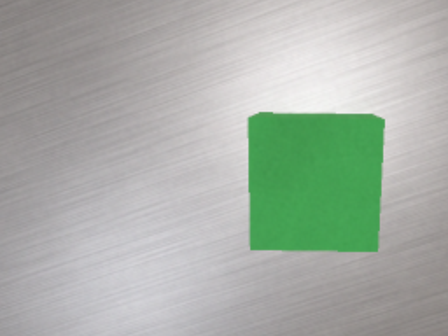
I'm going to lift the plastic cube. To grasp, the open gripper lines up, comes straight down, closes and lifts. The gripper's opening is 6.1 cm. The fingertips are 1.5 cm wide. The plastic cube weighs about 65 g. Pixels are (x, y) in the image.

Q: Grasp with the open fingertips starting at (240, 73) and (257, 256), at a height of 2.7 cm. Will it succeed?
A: Yes.
